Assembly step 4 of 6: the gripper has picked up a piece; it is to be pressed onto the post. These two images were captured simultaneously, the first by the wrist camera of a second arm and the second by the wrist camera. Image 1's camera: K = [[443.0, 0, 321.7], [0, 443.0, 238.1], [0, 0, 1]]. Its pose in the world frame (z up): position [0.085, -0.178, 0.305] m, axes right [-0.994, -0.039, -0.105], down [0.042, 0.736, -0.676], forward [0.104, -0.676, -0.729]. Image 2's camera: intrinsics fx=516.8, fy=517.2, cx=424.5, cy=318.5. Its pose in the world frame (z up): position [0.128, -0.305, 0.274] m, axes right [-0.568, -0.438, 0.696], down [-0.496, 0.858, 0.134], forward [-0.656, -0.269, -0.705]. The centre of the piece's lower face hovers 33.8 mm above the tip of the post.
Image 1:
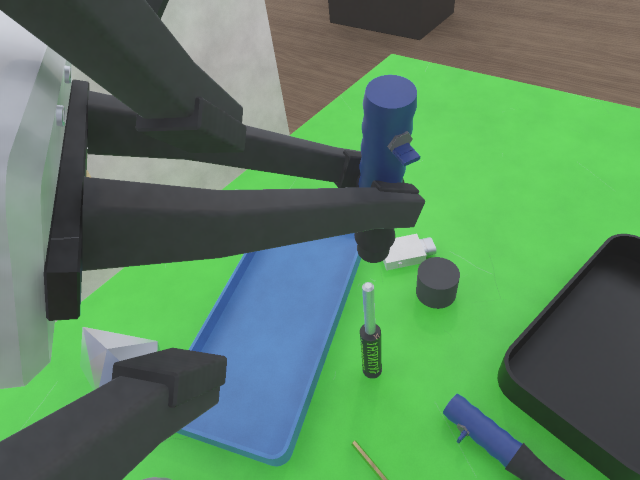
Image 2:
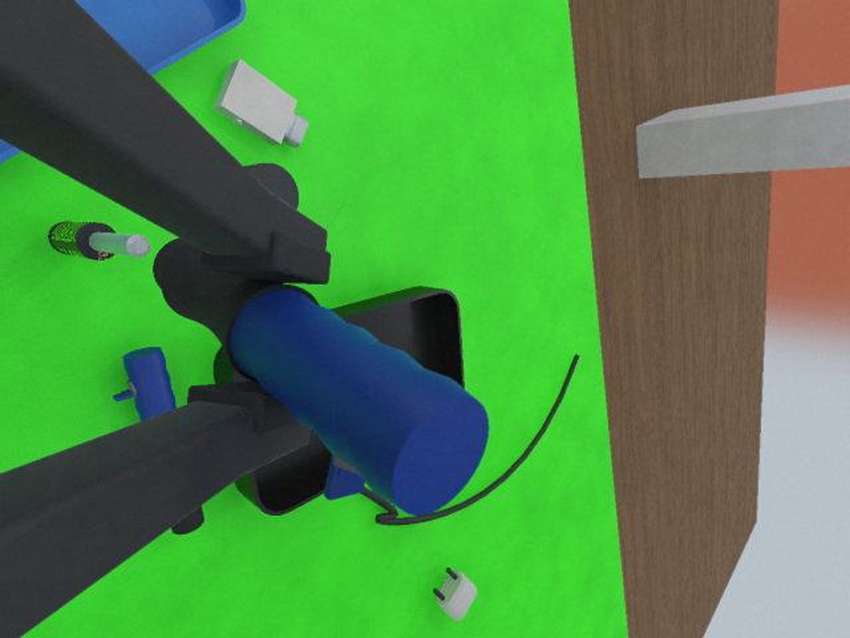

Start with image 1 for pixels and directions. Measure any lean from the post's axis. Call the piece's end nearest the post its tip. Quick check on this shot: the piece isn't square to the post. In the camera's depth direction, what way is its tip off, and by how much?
Away from the camera, 10°
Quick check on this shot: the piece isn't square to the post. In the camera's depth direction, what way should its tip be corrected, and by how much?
Toward the camera, 10°
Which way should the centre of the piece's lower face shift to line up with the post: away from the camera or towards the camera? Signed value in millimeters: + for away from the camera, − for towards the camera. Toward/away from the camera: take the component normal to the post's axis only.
+2.8
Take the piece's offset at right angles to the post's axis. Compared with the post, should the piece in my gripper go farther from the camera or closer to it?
It should go farther from the camera.
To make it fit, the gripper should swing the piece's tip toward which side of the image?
Right
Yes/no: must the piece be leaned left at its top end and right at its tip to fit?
yes
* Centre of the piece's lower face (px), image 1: (373, 249)
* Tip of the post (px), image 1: (368, 285)
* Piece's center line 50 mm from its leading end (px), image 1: (380, 185)
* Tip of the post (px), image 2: (140, 246)
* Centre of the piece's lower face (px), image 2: (187, 268)
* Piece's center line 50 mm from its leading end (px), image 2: (276, 333)
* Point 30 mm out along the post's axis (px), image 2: (176, 250)
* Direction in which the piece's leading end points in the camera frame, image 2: [-0.65, -0.31, 0.69]
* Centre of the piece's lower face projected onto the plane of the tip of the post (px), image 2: (145, 260)
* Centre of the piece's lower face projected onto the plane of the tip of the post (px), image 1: (374, 289)
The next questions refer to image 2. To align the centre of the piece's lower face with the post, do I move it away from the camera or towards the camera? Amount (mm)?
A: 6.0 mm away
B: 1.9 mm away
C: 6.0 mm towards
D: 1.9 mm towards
D
